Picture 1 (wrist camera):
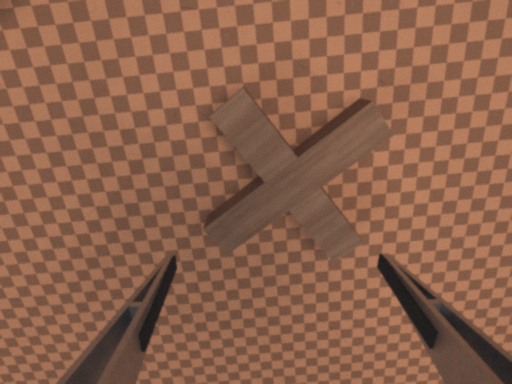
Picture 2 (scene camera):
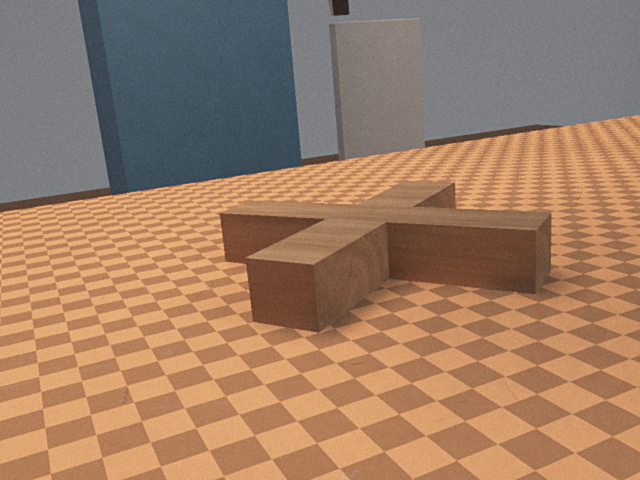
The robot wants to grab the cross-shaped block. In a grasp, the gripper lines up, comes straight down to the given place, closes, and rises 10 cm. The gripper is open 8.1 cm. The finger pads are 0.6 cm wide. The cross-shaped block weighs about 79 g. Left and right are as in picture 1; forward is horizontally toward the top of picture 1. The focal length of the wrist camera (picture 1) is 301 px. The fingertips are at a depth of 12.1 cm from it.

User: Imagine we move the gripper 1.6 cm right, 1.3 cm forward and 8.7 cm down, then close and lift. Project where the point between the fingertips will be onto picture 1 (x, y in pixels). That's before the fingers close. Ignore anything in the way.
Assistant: (292, 167)

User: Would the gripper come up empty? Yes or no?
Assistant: No

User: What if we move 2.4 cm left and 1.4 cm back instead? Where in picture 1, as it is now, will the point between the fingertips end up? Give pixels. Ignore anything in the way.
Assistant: (219, 289)

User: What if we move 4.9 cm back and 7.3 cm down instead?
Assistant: (267, 258)

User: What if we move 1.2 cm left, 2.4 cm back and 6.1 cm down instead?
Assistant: (249, 237)

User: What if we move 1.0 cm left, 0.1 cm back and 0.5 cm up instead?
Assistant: (252, 271)
